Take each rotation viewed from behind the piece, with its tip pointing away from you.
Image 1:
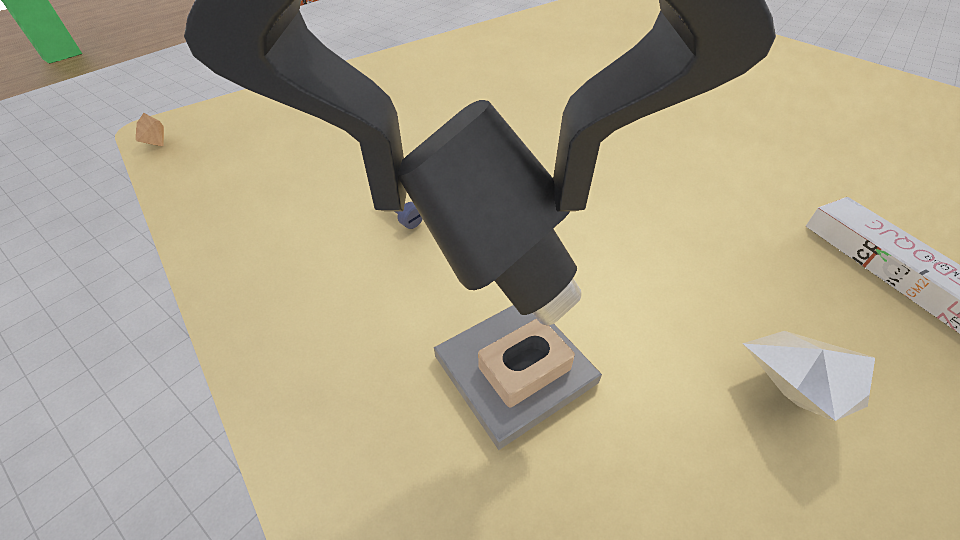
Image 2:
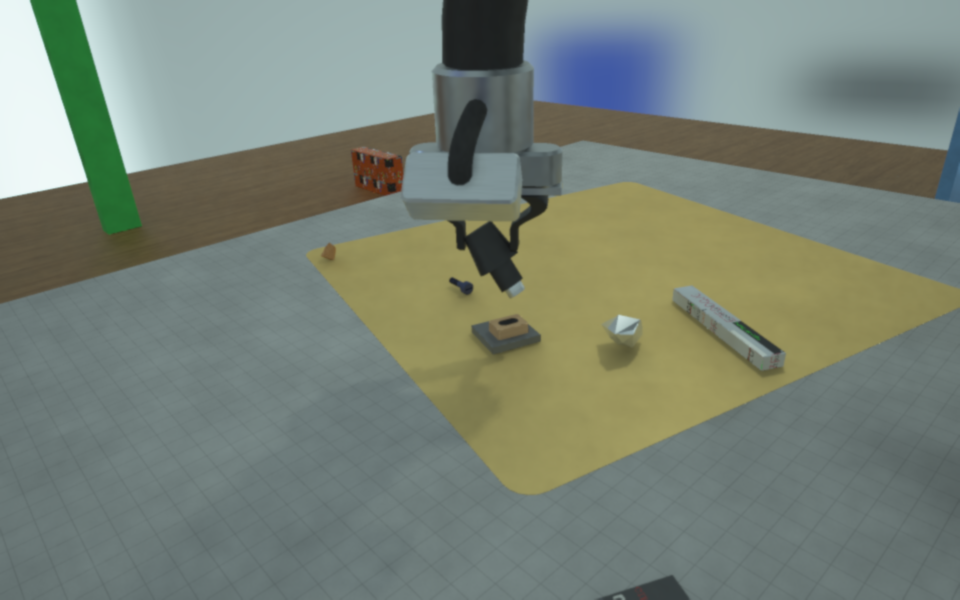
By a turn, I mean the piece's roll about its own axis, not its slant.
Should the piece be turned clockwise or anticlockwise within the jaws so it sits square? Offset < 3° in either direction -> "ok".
Clockwise

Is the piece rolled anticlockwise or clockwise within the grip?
Anticlockwise
